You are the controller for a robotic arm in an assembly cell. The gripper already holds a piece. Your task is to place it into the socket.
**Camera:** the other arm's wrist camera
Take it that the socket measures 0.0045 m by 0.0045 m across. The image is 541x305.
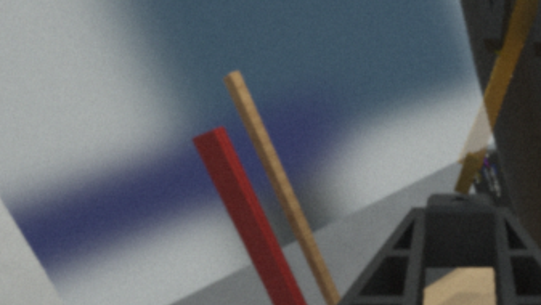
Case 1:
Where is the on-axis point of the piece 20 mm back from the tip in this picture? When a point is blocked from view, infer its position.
(485, 120)
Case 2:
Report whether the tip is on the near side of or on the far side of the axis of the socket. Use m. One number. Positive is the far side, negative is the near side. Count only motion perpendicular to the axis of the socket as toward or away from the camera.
0.0021
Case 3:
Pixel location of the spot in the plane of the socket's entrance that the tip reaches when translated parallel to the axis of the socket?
(459, 196)
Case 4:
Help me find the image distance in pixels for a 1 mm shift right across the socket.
3.8
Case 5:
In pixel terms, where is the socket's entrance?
(459, 198)
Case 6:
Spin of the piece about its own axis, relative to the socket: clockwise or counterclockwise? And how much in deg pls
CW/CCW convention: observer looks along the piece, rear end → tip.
Can't tell exactly from this view: somewhere between 30° clockwise and 20° counterclockwise. A closer look or another angle would help.
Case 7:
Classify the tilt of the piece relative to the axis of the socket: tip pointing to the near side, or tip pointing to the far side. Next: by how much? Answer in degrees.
4° to the far side
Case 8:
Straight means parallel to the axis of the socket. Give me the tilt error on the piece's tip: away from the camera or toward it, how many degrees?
Away from the camera, 4°
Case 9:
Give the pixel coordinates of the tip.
(459, 190)
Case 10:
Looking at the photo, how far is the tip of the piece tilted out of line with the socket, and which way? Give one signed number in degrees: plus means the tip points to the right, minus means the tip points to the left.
-19°
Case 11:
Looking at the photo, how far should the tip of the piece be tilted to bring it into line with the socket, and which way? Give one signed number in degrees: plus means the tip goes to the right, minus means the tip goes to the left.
19°
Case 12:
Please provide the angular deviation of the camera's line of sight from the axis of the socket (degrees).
77
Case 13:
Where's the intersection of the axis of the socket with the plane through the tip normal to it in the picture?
(459, 192)
